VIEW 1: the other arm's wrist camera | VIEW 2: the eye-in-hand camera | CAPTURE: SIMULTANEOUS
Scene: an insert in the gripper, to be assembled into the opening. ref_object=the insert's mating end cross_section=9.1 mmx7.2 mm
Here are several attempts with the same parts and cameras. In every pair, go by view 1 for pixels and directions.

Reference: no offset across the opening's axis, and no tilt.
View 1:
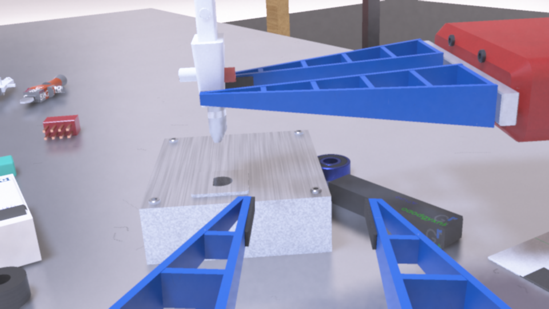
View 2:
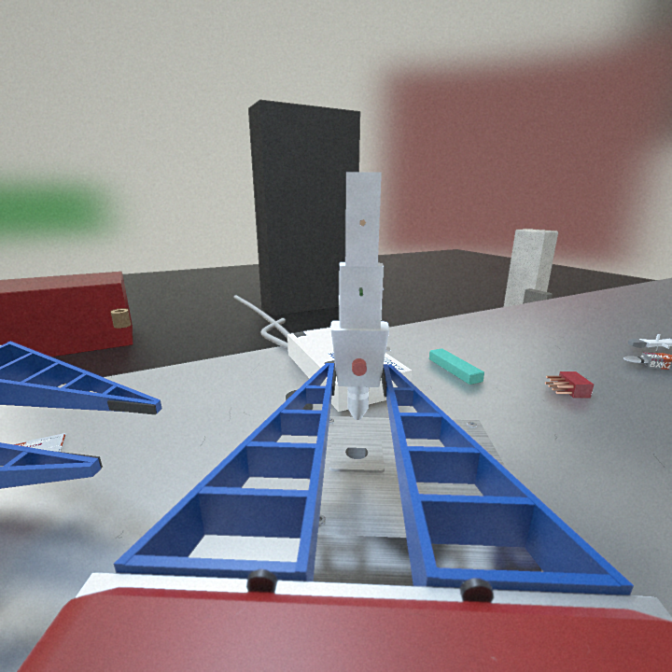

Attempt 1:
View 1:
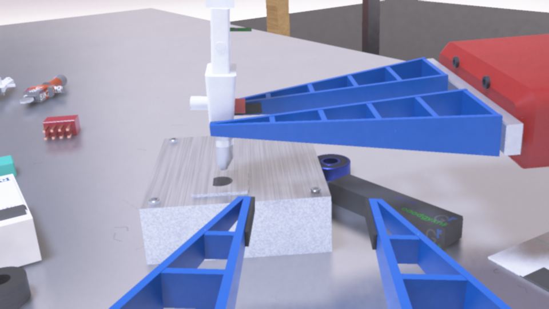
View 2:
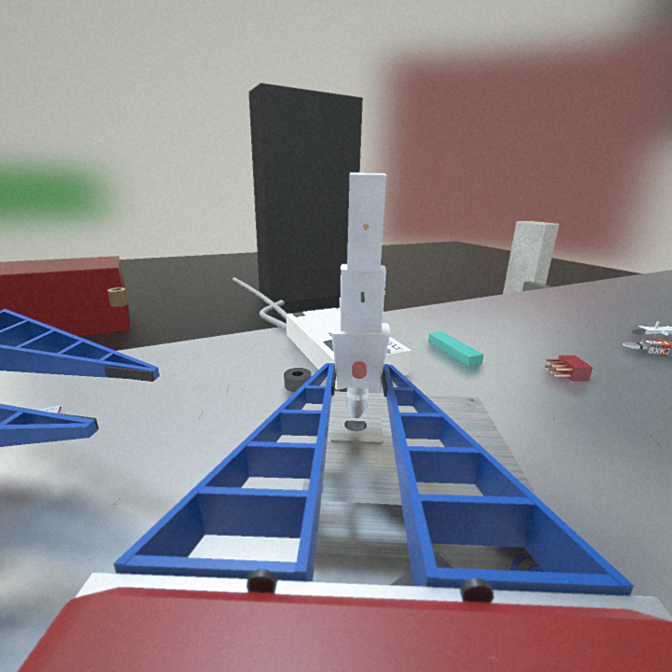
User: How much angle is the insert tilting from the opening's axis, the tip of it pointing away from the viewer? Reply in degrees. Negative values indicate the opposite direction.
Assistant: 0
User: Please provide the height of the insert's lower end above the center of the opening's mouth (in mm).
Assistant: 5.6 mm
